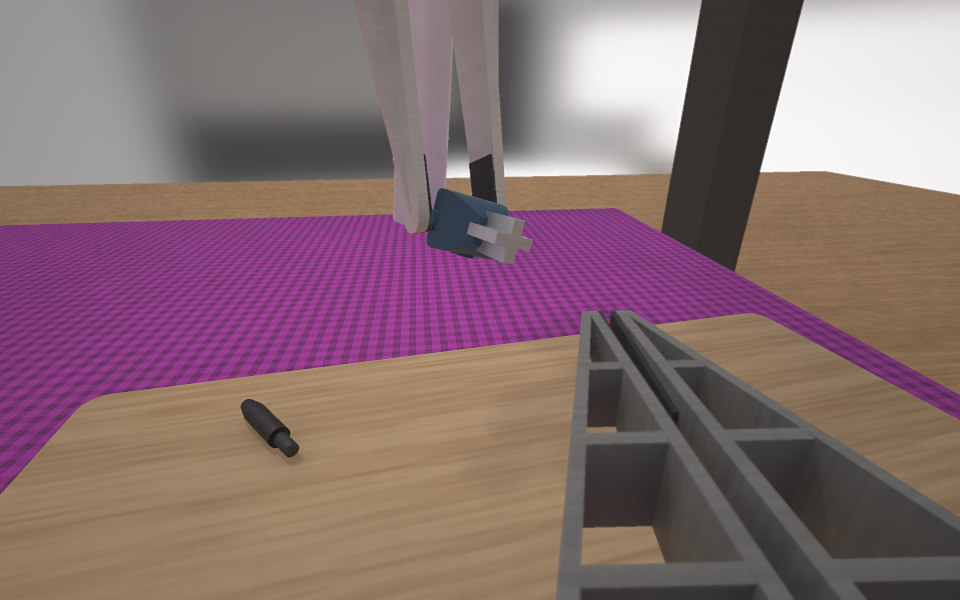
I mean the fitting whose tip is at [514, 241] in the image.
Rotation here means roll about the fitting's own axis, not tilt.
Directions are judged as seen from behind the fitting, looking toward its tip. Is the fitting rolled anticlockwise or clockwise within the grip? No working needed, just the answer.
Anticlockwise
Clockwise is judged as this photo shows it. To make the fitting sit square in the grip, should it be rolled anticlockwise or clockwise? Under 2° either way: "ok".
Anticlockwise
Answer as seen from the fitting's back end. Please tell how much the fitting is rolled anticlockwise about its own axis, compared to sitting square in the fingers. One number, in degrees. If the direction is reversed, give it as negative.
16
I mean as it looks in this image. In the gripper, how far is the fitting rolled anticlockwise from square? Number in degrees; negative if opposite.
-16
